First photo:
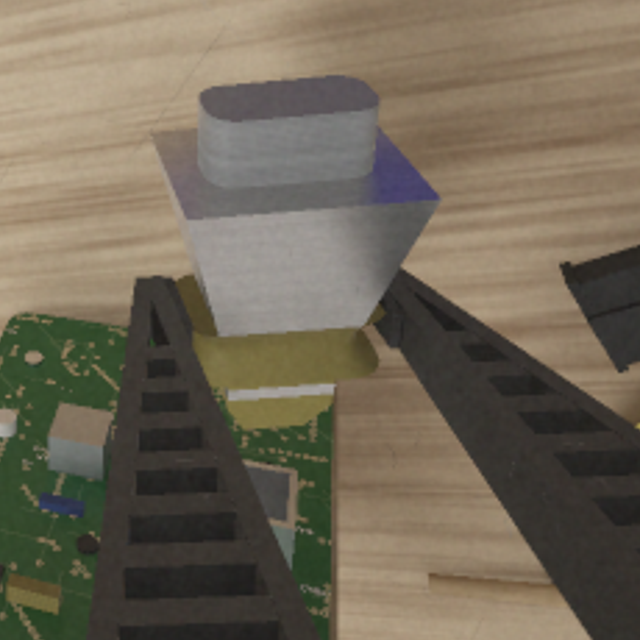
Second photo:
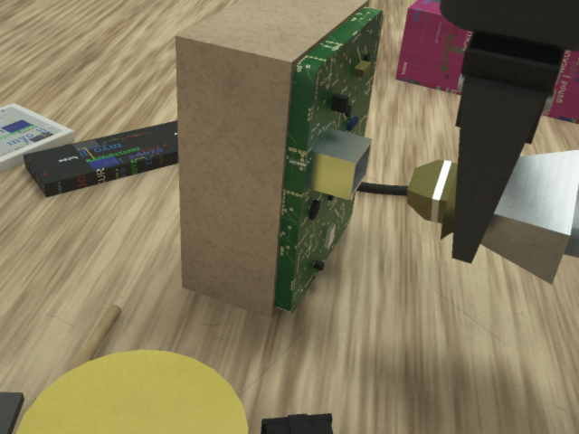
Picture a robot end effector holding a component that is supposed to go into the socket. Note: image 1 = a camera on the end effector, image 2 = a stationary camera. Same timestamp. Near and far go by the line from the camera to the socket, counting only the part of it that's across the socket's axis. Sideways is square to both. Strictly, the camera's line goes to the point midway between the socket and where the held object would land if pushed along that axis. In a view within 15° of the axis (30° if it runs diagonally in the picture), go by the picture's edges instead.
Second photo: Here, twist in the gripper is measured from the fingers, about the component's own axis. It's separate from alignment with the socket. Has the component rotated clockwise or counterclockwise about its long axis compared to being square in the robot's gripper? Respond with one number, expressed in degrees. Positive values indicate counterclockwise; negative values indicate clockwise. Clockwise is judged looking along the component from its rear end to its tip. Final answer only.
-0.3
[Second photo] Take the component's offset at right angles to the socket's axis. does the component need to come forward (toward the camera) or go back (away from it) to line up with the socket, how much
back, 3.7 mm
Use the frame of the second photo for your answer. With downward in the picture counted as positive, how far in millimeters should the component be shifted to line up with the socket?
-0.9 mm
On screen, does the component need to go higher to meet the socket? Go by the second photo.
Yes
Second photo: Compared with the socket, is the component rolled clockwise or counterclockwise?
counterclockwise
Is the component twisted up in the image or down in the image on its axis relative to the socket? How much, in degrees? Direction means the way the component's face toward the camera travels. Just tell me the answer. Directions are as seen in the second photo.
down, 20.1°
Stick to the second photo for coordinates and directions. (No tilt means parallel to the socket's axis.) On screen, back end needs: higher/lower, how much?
Lower, 3.7°
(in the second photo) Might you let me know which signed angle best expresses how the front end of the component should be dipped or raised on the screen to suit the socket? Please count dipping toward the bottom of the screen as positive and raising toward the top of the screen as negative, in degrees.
-3.7°
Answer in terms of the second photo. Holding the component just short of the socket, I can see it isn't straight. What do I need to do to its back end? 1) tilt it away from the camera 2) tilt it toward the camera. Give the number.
1
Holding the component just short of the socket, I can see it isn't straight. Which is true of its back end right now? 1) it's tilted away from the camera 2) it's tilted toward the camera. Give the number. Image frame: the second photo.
2
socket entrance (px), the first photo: [238, 487]
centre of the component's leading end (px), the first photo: [266, 412]
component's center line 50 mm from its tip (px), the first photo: [283, 152]
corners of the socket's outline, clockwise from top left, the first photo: [194, 454], [290, 473], [287, 522], [186, 500]
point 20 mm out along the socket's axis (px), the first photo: [244, 395]
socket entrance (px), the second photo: [361, 169]
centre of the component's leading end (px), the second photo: [410, 185]
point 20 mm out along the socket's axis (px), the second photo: [418, 184]
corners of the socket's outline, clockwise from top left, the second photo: [370, 143], [365, 173], [351, 195], [355, 164]
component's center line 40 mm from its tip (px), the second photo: [539, 211]
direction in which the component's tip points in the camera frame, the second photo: [-0.93, -0.22, 0.31]
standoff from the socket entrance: 18.1 mm
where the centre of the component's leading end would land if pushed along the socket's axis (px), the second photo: [358, 171]
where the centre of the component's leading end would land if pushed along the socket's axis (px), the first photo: [260, 495]
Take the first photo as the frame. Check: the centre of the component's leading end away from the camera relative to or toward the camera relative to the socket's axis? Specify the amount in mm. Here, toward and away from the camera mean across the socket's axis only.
toward, 1.1 mm
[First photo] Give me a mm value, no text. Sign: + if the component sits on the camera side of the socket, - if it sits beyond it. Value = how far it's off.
1.1
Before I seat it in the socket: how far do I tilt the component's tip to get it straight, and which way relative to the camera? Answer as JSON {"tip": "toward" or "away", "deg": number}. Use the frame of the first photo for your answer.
{"tip": "toward", "deg": 4.0}
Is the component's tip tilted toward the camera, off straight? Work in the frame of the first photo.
No.
